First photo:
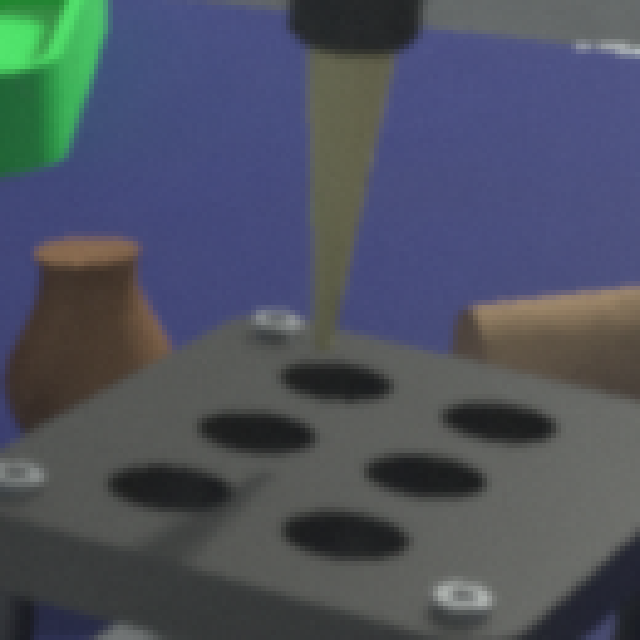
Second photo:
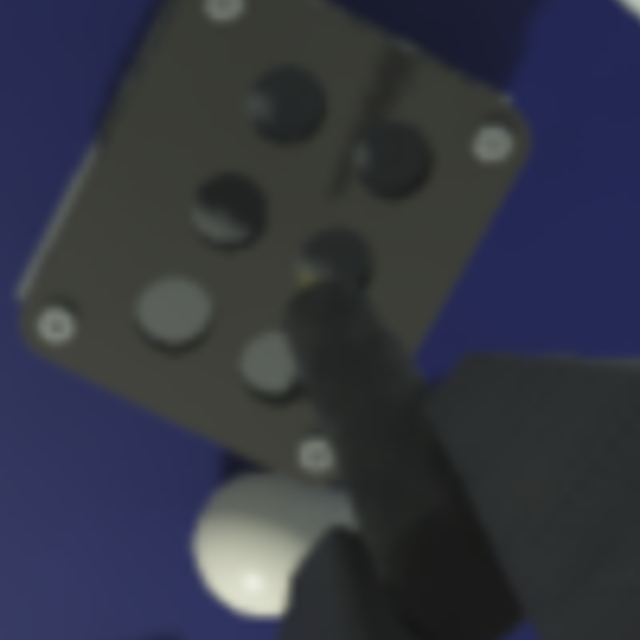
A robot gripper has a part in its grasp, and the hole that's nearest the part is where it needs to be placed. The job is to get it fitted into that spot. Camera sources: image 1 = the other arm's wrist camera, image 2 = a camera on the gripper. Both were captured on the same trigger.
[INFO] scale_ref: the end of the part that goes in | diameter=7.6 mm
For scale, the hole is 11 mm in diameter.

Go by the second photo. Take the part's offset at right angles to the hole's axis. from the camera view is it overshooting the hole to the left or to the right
to the left

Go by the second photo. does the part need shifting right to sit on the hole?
yes

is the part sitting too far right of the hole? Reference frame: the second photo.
no
